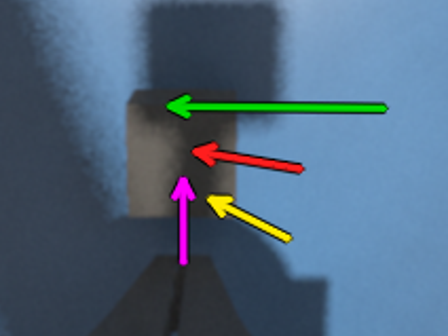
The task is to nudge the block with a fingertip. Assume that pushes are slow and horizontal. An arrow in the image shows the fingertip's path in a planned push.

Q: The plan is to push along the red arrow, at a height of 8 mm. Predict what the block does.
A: It slides along with almost no turn.

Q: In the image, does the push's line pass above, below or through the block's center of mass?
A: Through it

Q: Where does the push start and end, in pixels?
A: From (299, 168) to (196, 151)
